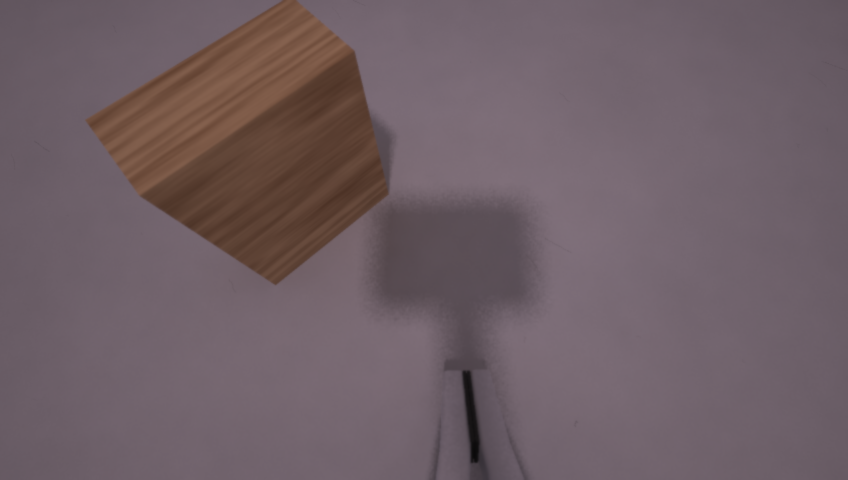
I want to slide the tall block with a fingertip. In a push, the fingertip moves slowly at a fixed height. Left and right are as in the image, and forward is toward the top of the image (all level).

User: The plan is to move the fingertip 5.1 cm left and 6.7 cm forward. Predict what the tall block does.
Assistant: It slides, and turns counterclockwise by about 20° (seen from above).

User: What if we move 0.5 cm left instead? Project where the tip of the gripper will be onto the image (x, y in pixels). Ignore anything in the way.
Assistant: [449, 382]

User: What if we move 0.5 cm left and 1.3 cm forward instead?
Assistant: [449, 340]
